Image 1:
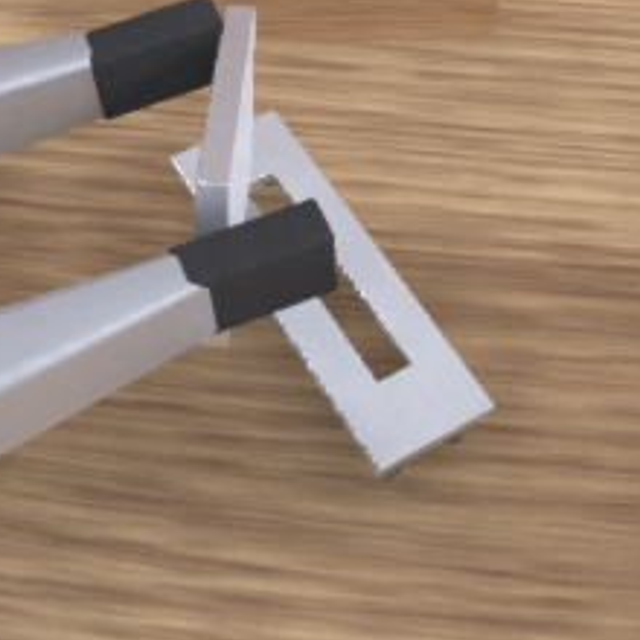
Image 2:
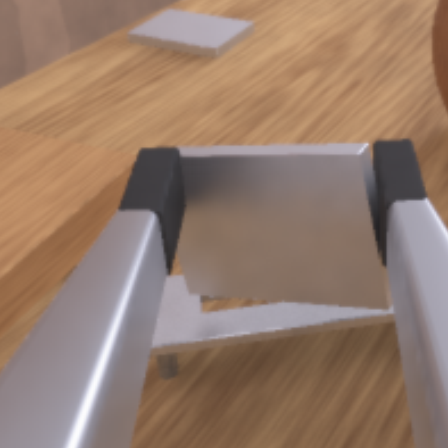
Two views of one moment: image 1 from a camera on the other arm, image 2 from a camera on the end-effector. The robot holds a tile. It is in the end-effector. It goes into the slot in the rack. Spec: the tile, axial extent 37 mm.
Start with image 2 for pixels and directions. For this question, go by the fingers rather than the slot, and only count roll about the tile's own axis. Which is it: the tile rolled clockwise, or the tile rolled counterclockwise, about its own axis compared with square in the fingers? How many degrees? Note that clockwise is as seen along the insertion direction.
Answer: 25° clockwise
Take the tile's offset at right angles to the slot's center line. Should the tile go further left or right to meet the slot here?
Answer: right
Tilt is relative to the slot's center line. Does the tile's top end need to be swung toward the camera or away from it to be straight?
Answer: The top end needs to be swung toward the camera.
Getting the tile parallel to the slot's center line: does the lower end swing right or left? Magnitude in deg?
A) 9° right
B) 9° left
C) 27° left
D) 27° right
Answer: B
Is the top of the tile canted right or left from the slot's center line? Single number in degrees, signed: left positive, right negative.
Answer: 9
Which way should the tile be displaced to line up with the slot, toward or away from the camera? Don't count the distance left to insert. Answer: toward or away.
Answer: away
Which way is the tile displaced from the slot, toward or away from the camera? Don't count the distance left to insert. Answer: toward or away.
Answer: toward
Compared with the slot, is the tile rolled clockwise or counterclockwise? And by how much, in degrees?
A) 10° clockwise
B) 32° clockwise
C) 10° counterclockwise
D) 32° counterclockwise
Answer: B
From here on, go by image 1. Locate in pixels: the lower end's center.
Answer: (226, 246)
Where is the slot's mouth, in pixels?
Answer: (322, 270)
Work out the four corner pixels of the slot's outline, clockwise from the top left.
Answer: (241, 186), (272, 171), (411, 363), (377, 381)
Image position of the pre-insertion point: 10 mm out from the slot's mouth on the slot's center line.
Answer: (320, 241)
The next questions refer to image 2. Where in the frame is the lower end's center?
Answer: (288, 295)
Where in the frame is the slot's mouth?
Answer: (305, 288)
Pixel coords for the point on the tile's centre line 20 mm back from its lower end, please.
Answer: (269, 220)
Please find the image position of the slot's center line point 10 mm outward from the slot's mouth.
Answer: (304, 258)
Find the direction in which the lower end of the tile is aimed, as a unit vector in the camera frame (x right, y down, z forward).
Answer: [0.18, 0.92, 0.35]
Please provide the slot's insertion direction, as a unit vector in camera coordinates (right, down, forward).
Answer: [0.00, 0.87, 0.49]
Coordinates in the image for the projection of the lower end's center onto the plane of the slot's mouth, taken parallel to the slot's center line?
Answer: (290, 338)
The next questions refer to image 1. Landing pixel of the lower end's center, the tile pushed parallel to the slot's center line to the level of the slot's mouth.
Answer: (233, 285)
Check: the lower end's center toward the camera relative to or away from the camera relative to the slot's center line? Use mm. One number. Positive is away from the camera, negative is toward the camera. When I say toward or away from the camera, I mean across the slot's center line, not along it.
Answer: -1
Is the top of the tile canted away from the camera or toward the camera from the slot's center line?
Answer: Away
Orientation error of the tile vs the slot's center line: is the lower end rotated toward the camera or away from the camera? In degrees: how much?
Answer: 12° toward
